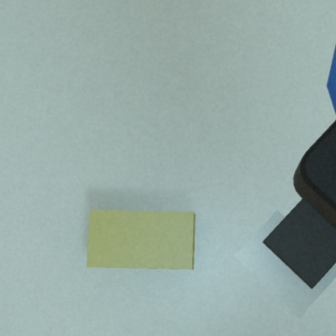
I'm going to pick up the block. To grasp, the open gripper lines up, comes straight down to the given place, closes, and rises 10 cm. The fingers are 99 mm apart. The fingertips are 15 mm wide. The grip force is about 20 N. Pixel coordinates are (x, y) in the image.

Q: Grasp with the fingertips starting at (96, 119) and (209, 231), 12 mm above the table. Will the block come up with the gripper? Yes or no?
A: No
